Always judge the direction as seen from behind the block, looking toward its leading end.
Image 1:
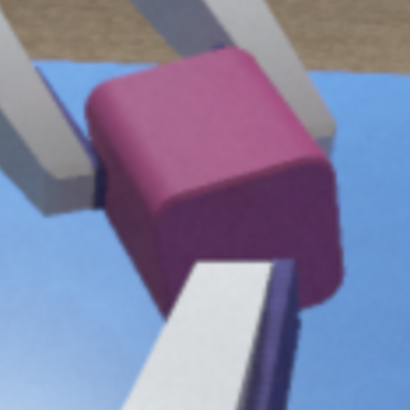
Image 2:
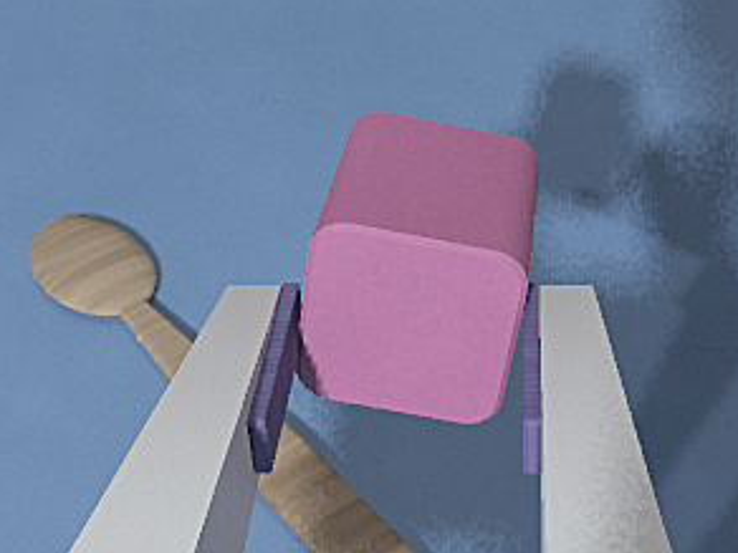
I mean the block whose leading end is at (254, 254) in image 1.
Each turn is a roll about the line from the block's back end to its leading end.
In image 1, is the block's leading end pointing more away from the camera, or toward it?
toward
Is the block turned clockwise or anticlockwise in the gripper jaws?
clockwise
